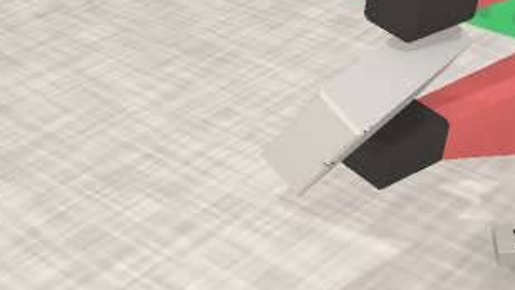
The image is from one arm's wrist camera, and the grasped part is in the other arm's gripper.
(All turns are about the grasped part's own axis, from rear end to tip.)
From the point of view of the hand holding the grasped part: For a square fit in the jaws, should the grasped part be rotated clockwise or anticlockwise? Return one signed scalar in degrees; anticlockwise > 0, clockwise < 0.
-29
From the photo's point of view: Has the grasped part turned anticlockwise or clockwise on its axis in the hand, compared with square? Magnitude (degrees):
29 degrees clockwise
